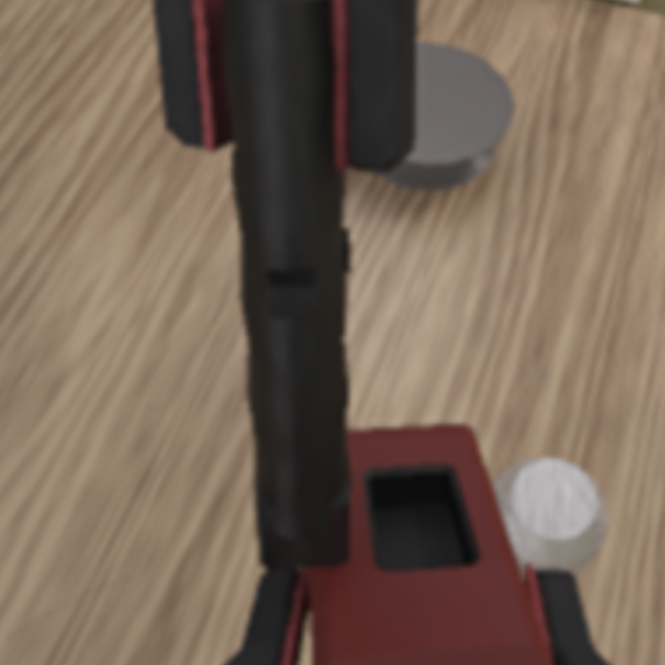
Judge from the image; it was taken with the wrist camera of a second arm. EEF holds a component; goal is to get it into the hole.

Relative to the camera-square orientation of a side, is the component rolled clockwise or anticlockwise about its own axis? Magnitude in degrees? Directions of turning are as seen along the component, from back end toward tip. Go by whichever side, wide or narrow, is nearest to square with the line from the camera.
clockwise, 1 deg
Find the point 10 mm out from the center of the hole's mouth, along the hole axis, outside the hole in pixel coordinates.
(419, 453)
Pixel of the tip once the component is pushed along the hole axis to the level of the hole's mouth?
(304, 519)
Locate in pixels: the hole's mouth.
(418, 513)
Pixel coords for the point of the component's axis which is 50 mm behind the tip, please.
(289, 163)
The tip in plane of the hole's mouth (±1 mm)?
yes
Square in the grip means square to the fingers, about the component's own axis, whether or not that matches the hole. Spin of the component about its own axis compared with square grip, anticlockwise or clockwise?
anticlockwise
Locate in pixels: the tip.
(304, 518)
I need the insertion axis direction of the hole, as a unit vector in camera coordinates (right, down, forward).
[-0.02, 0.90, 0.45]
